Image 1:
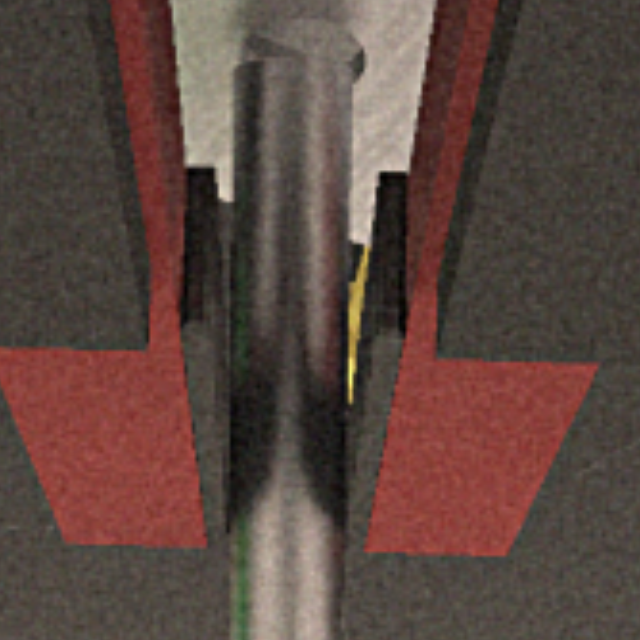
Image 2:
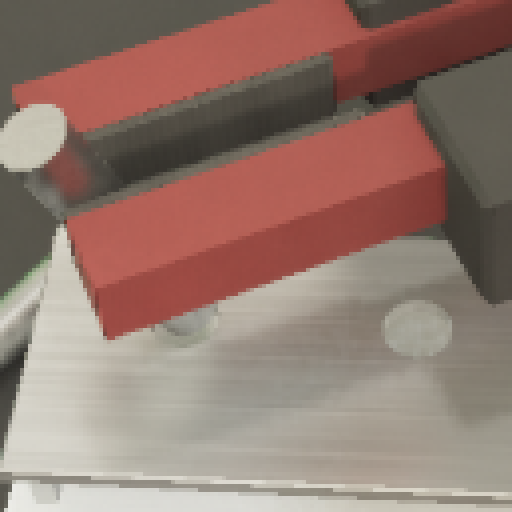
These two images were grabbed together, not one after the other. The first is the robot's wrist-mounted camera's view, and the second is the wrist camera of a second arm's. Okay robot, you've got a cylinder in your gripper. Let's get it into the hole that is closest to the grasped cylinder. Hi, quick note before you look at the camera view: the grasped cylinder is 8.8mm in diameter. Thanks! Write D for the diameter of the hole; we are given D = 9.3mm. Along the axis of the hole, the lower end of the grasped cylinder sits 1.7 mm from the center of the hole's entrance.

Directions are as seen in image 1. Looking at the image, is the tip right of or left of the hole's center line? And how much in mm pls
0.7 mm left
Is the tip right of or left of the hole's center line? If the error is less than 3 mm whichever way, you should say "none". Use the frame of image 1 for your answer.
none
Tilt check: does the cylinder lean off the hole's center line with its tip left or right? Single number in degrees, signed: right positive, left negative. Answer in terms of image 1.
-3
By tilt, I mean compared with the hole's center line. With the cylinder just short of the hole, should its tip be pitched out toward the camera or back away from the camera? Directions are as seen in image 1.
Back away from the camera
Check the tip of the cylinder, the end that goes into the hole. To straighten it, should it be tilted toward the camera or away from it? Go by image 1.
Away from it
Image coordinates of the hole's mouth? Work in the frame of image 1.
x=302, y=60
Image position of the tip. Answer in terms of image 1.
x=292, y=73
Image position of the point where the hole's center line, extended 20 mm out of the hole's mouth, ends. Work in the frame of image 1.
x=288, y=311
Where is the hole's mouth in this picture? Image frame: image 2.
x=184, y=319
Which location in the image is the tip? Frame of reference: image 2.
x=187, y=305
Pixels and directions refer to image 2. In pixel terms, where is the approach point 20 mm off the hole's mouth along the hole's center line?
x=168, y=218
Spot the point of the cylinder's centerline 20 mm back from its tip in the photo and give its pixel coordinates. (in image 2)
x=120, y=233
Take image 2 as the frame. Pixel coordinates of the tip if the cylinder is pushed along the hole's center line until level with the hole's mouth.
x=189, y=313
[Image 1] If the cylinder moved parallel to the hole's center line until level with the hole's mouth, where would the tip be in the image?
x=293, y=52
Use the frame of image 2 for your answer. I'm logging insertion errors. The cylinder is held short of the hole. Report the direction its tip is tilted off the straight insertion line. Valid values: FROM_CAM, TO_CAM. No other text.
FROM_CAM
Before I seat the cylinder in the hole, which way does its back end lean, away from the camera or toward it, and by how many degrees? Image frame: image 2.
Toward the camera, by 7 degrees.
